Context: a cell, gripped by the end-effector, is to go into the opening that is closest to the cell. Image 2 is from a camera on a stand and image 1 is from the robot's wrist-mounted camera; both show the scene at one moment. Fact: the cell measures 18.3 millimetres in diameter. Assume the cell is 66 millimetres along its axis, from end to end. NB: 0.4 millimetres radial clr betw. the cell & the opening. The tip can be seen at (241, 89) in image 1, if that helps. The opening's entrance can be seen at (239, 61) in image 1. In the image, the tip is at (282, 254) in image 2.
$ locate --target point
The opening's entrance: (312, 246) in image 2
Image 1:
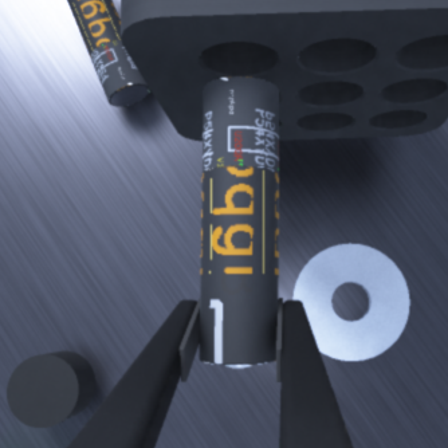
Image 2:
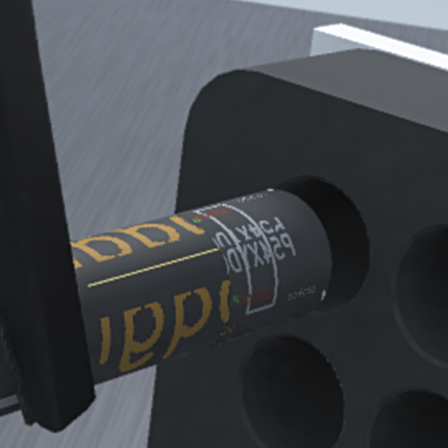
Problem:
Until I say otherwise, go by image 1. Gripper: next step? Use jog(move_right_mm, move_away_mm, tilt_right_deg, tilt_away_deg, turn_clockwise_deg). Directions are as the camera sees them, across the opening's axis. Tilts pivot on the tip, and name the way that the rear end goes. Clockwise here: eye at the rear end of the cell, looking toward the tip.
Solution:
jog(-0.2, 0.3, 2, -2, 0)
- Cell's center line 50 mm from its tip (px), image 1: (239, 295)
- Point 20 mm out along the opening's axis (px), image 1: (241, 140)
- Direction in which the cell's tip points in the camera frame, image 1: [0.00, -0.99, 0.10]
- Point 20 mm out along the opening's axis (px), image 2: (223, 271)
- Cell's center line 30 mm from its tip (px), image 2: (134, 298)
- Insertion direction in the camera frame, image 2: [0.64, -0.25, 0.73]
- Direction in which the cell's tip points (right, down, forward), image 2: [0.66, -0.27, 0.70]
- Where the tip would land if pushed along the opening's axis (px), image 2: (314, 245)
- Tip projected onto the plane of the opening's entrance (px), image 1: (240, 60)
